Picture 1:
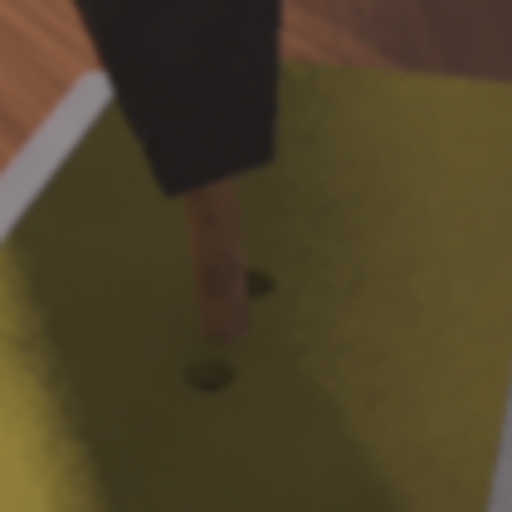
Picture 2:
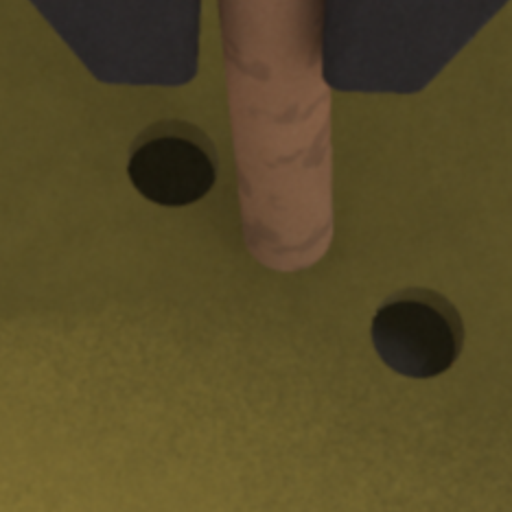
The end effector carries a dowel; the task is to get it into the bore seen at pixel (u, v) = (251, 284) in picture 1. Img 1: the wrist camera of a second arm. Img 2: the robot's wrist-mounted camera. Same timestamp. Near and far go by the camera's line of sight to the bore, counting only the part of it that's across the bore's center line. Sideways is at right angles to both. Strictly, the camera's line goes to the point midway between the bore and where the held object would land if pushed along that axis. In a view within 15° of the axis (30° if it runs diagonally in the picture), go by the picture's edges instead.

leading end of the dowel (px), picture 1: [225, 326]
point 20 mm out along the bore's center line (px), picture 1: [251, 120]
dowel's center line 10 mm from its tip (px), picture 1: [217, 254]
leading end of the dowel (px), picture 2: [287, 229]
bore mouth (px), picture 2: [418, 332]
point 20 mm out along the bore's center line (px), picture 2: [484, 228]
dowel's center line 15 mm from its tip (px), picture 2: [280, 109]
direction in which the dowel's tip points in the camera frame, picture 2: [0.03, 0.47, 0.88]
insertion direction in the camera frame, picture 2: [-0.09, 0.36, 0.93]
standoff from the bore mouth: 1 mm
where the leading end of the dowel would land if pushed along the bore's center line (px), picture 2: [286, 232]
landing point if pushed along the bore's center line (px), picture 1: [225, 331]
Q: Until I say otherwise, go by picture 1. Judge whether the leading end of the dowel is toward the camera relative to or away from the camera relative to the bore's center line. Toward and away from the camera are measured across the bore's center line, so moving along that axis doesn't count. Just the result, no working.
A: toward
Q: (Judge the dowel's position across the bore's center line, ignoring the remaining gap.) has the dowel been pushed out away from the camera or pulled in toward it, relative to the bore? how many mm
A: pulled in toward the camera, 9 mm
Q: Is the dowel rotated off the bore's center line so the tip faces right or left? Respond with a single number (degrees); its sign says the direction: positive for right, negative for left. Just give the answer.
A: 4
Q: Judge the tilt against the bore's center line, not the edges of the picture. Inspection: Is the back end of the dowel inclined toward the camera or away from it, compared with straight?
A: The back end is inclined 9° toward the camera.
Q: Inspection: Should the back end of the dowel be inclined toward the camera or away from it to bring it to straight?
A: The back end should be inclined 9° away from the camera.
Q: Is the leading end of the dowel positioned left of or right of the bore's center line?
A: left
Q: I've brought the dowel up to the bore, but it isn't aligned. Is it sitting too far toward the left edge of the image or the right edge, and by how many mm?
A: The left edge, 3 mm
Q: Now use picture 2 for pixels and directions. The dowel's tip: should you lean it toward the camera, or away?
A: away
